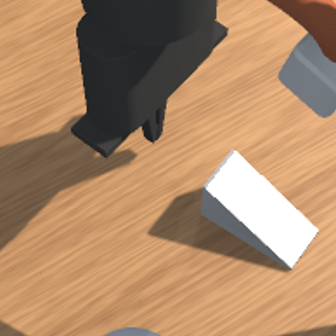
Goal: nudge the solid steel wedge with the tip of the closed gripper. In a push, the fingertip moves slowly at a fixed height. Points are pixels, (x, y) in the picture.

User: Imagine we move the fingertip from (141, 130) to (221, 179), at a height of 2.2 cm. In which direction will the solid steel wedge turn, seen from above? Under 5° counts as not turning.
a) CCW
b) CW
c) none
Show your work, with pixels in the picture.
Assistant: In the picture, it goes mostly right.
The center of mass is at (248, 206). Projected to the push's height, it's at (250, 196).
The push's line passes through the center of mass.
Pushing right, through the center of mass, slides it with almost no turn.
Answer: c
